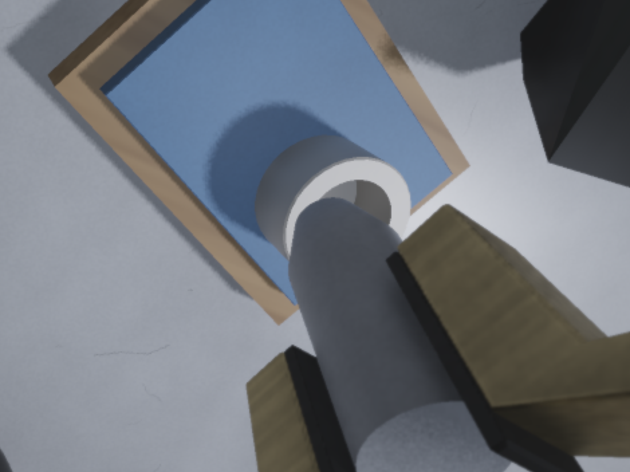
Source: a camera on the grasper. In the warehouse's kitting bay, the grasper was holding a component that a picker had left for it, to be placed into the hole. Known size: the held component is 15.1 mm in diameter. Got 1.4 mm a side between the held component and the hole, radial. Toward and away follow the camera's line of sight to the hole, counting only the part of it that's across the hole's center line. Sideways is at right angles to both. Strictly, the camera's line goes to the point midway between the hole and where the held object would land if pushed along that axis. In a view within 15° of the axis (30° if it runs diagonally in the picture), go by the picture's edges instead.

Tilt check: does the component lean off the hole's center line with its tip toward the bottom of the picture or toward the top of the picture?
Up

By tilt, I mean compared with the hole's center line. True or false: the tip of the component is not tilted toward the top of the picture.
False

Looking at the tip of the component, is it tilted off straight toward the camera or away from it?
Away

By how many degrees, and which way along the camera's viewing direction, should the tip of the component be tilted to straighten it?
4° toward the camera

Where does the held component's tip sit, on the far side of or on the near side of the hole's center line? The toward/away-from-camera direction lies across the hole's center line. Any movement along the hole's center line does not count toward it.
Near side
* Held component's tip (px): [327, 224]
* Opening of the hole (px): [348, 223]
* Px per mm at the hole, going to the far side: 4.2
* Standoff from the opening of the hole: 27.4 mm
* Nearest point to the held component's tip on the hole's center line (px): [440, 297]
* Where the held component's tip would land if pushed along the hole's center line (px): [250, 159]
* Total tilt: 15°
